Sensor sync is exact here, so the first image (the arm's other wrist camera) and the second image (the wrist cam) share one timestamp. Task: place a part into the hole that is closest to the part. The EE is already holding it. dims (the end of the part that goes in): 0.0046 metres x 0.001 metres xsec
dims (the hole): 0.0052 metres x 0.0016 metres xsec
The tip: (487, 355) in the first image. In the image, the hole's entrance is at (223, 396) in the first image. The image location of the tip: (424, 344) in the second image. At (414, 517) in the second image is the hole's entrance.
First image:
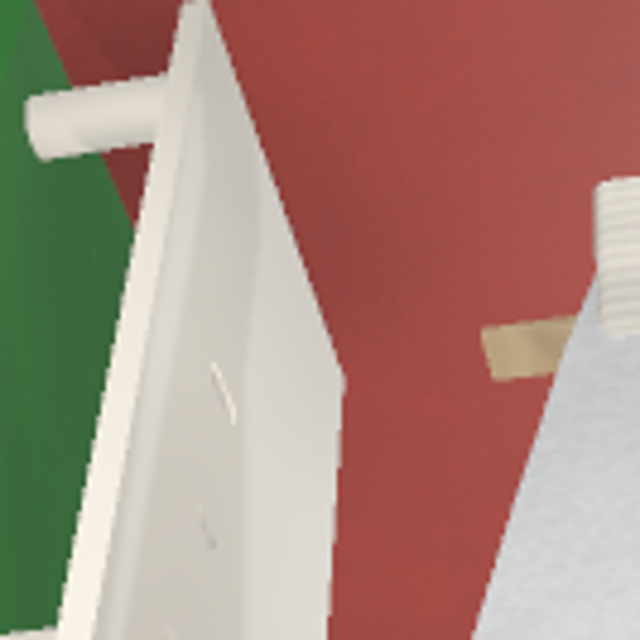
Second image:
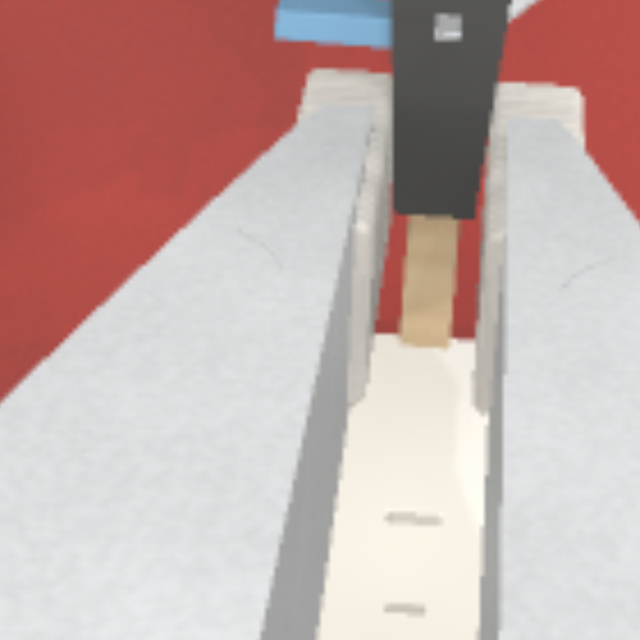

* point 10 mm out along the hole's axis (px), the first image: (363, 375)
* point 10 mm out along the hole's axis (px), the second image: (420, 426)
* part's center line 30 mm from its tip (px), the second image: (448, 41)
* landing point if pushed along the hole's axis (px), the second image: (413, 516)
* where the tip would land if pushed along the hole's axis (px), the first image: (222, 394)
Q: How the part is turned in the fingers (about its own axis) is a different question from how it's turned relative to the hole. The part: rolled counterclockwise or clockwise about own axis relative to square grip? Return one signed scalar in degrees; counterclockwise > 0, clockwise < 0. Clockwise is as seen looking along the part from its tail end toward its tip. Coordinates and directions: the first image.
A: 0.0
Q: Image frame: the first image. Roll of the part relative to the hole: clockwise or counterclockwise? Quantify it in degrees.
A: 0.0°
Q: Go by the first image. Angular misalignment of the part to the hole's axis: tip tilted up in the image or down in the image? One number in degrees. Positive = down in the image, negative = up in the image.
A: -0.6
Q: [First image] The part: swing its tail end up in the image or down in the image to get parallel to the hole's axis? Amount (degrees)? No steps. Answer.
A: up, 0.6°
